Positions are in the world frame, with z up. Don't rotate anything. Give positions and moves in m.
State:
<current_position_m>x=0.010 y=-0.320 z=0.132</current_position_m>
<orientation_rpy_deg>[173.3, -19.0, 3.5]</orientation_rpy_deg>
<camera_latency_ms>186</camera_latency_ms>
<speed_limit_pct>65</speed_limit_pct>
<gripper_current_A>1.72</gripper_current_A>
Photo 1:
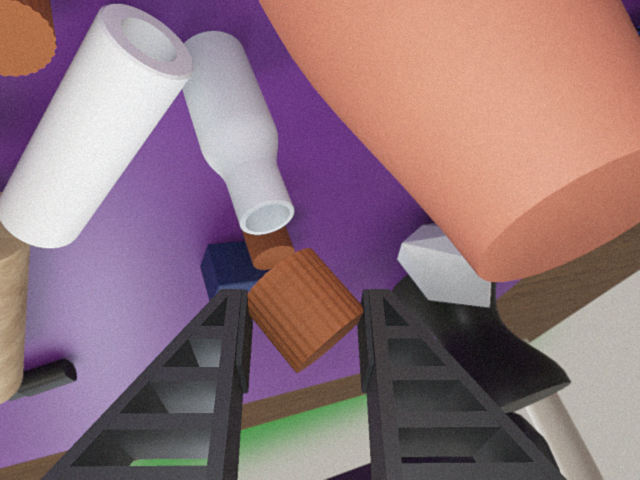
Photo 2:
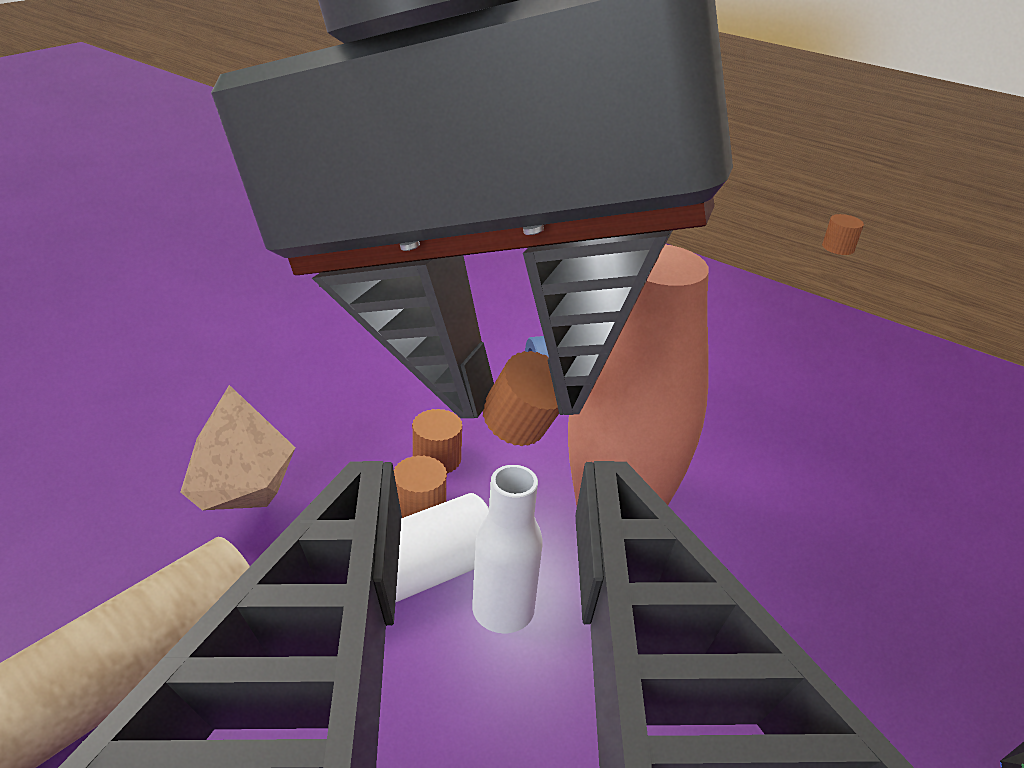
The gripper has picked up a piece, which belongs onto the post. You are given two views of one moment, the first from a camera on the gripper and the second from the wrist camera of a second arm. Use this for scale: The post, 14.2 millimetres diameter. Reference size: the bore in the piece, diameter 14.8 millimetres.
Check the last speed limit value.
65%
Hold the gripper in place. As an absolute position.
x=0.010 y=-0.320 z=0.132
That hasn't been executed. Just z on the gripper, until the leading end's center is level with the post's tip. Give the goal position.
x=0.010 y=-0.320 z=0.113
